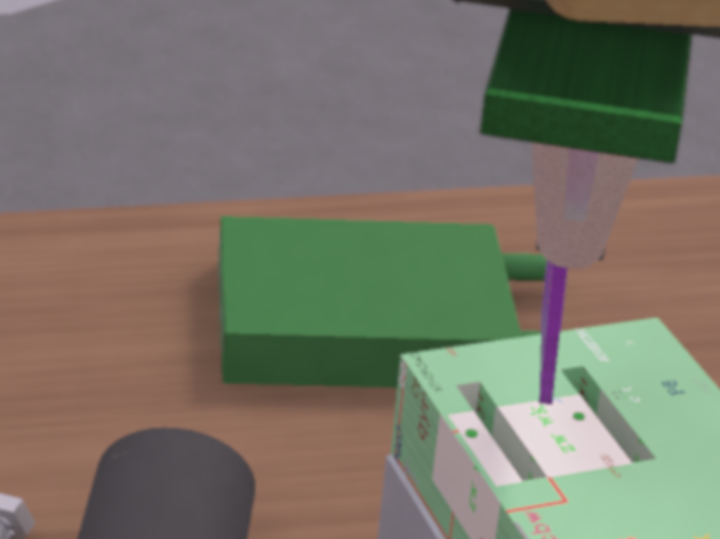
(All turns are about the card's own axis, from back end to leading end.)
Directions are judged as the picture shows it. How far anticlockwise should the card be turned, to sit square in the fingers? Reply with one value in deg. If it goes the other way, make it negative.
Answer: -5
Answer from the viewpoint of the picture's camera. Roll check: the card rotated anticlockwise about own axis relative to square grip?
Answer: Yes
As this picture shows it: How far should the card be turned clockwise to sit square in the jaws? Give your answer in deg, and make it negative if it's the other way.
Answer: 5
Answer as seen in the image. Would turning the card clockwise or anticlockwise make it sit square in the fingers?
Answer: Clockwise
